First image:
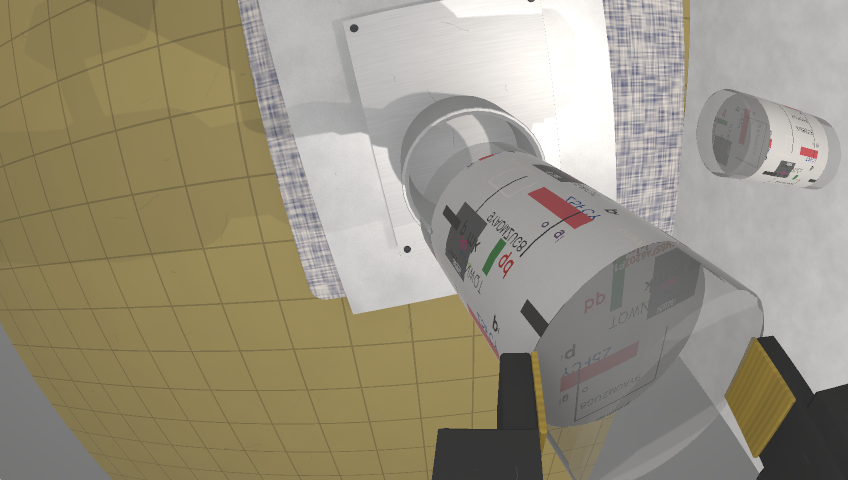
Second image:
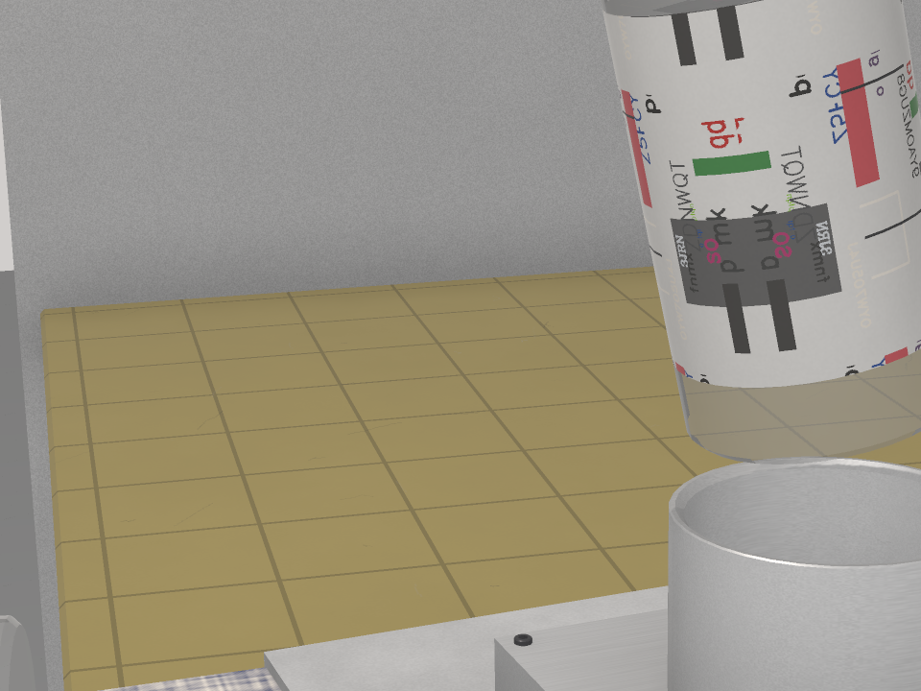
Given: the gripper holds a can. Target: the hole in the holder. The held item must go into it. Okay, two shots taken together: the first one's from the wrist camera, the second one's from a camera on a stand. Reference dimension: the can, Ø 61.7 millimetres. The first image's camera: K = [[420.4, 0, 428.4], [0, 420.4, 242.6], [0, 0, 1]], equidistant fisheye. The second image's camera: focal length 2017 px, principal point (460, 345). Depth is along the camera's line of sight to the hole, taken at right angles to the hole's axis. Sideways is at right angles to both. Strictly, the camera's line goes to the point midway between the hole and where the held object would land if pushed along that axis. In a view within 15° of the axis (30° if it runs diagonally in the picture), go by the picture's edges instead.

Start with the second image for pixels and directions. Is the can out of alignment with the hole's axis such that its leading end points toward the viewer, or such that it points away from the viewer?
away
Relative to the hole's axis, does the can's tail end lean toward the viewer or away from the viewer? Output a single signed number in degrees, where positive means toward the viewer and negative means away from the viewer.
4
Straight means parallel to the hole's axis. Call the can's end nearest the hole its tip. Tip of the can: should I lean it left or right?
Left.
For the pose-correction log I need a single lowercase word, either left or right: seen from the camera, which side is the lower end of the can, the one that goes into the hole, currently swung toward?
right
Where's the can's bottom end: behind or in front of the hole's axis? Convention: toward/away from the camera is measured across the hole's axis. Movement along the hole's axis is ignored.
behind
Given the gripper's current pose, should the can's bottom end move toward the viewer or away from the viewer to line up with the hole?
toward
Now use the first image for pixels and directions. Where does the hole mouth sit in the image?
(476, 181)
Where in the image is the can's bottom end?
(485, 207)
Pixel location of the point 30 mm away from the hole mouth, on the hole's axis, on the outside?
(489, 204)
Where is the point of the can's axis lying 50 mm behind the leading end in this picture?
(540, 260)
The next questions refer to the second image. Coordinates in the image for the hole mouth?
(830, 507)
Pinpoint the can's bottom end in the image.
(823, 411)
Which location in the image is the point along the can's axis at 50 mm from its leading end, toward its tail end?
(785, 200)
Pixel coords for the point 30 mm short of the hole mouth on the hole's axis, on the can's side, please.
(834, 379)
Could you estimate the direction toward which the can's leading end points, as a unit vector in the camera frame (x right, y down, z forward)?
[0.22, 0.93, 0.30]
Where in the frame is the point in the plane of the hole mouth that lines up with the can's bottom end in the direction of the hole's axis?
(820, 499)
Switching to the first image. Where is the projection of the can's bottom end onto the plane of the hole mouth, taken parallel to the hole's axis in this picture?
(477, 191)
